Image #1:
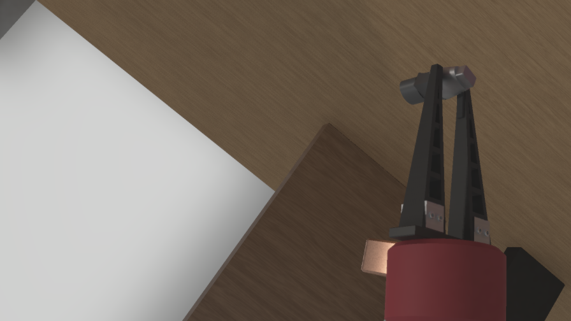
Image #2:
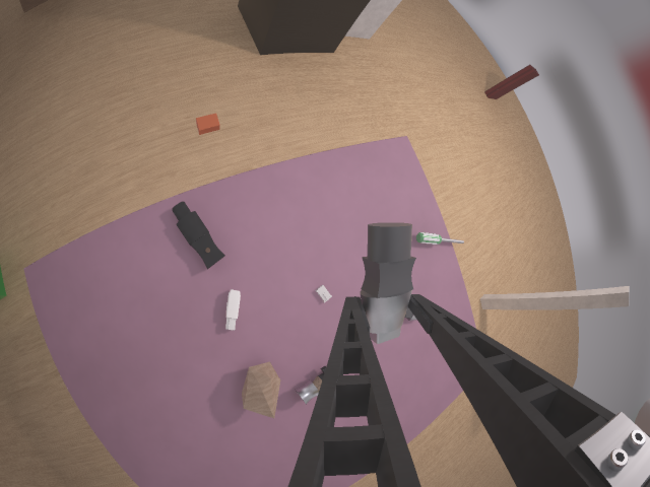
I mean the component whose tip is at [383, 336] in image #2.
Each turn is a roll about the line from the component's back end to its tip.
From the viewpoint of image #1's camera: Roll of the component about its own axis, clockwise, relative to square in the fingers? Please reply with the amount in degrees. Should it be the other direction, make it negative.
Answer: 25
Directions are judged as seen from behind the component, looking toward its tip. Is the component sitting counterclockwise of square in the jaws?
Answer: Yes
